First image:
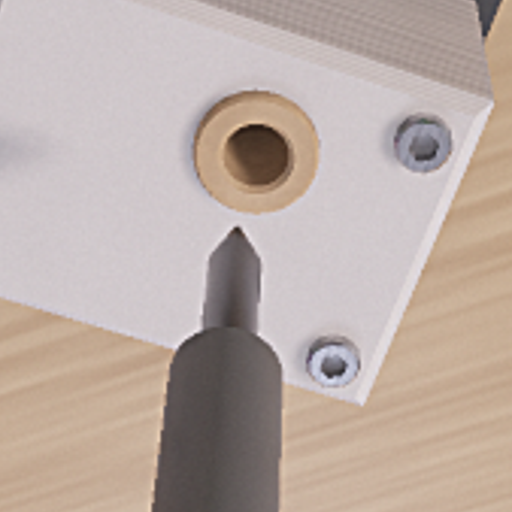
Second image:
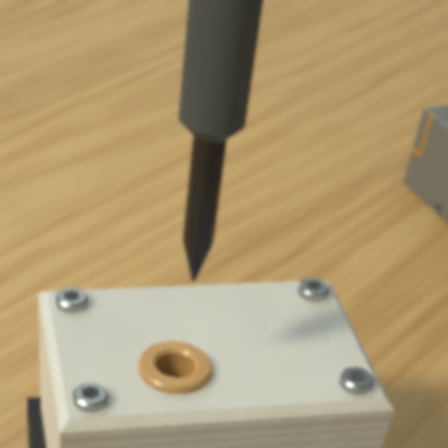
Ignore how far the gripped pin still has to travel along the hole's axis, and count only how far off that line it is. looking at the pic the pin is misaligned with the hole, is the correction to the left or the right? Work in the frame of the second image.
to the left

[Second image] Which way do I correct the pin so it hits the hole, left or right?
left

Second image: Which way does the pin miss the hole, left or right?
right
